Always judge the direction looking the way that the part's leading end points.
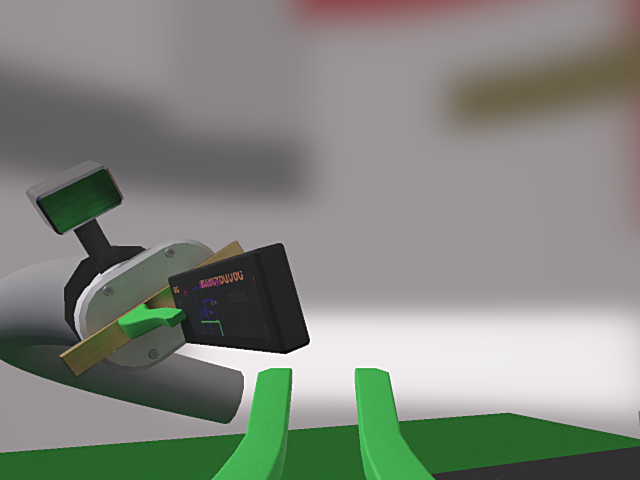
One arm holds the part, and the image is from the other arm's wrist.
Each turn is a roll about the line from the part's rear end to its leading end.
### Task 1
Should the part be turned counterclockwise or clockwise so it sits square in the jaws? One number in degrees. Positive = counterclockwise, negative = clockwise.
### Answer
-18

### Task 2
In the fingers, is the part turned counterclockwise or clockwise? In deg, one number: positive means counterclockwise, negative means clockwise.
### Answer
18
